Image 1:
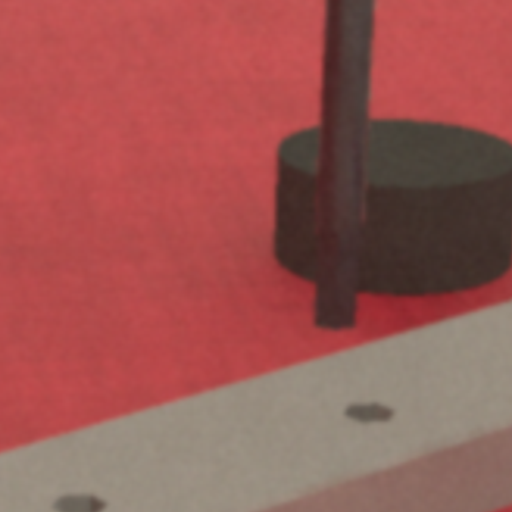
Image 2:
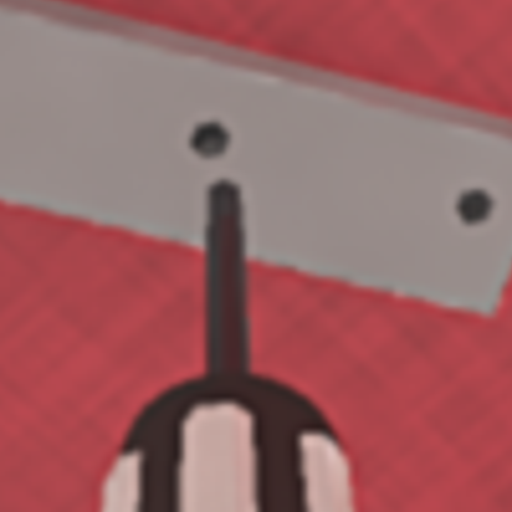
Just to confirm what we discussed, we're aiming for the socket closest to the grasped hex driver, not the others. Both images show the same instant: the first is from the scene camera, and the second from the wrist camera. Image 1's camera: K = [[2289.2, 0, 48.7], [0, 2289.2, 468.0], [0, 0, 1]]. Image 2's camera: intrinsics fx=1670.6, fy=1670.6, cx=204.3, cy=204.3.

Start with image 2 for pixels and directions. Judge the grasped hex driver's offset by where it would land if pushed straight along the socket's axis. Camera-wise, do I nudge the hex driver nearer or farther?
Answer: nearer
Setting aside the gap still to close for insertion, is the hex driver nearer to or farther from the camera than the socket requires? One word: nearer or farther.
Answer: farther
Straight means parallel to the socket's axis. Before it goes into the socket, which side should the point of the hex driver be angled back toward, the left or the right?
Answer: It should be angled back toward the left.
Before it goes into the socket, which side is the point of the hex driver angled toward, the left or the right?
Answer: It's angled toward the right.
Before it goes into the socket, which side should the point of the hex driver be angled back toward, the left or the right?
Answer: It should be angled back toward the left.
